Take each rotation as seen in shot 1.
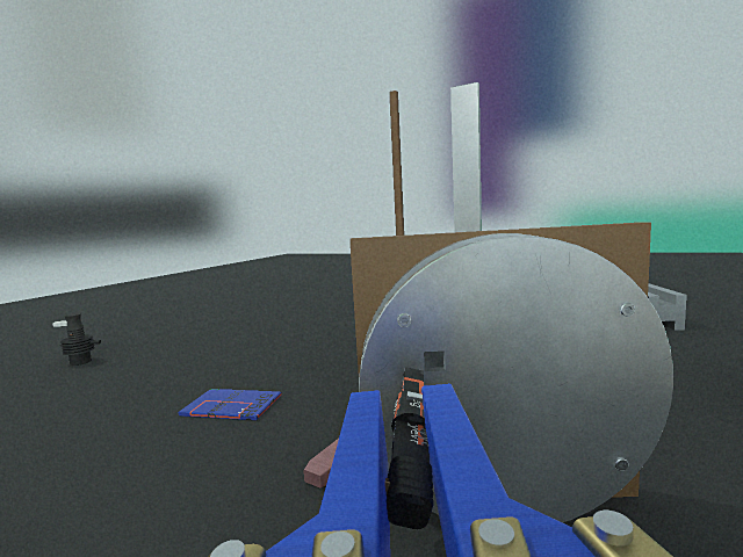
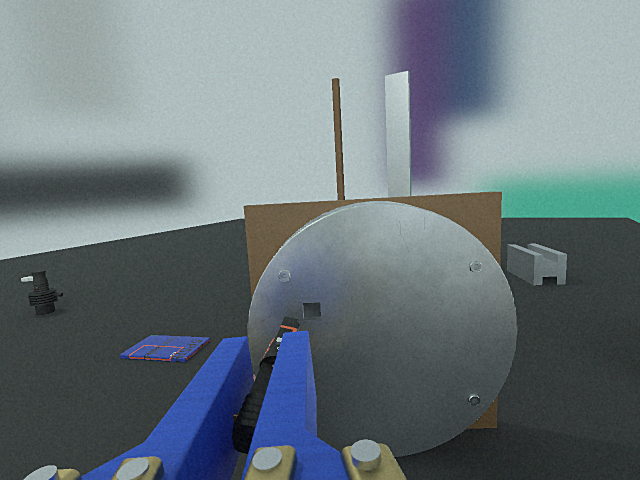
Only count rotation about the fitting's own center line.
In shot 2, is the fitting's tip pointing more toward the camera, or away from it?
away
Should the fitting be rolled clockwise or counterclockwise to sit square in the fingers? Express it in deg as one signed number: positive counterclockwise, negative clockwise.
16
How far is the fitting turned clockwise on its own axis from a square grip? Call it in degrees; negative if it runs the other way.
16
